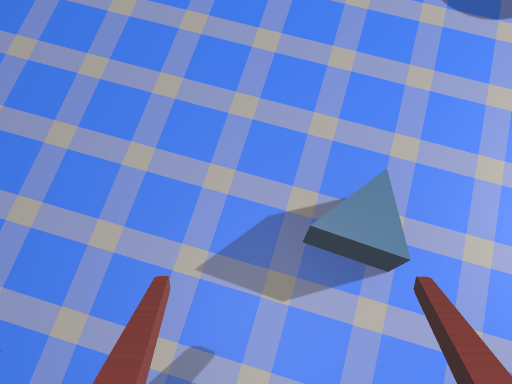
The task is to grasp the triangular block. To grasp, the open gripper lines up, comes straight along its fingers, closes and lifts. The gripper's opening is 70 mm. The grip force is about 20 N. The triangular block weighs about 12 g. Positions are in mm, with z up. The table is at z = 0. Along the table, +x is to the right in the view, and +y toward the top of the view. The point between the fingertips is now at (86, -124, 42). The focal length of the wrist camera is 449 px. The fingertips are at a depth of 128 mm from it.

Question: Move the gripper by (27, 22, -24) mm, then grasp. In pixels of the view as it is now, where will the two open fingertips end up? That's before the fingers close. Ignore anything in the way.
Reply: (261, 226) and (460, 227)

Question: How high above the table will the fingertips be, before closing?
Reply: 18 mm

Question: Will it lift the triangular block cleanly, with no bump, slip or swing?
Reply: Yes.

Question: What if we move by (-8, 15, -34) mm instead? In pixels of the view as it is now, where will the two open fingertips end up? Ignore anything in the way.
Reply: (168, 251) and (358, 251)

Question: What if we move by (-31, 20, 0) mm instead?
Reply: (71, 213) and (304, 214)

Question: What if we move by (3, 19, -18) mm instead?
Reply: (192, 230) and (399, 231)

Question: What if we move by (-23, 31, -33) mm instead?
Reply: (131, 209) and (316, 209)
